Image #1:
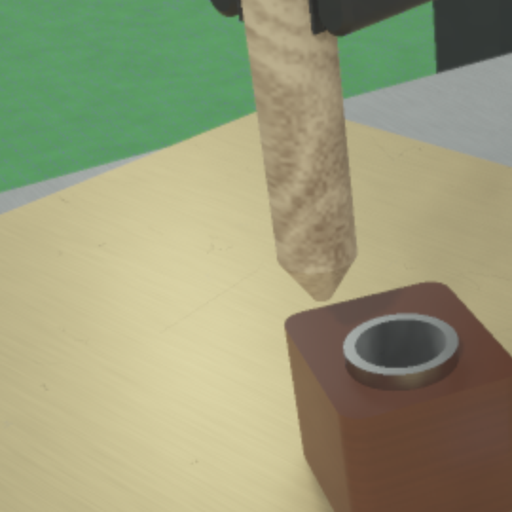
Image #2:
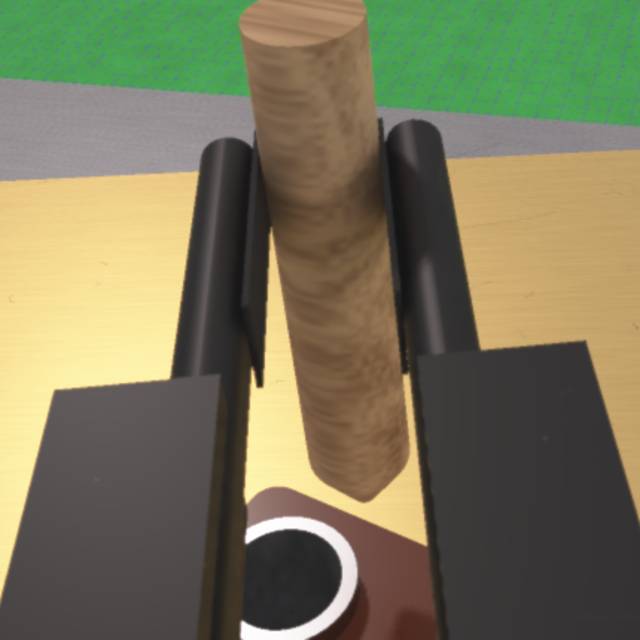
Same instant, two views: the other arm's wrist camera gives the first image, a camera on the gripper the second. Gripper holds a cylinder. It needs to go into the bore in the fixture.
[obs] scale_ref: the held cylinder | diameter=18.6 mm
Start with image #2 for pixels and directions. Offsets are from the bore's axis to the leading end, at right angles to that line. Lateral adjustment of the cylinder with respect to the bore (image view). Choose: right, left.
Left

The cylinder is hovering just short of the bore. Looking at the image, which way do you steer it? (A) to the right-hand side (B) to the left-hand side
B

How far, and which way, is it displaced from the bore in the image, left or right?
17 mm right

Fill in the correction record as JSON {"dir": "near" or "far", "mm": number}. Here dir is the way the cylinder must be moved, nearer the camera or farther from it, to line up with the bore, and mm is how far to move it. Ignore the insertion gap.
{"dir": "near", "mm": 5}
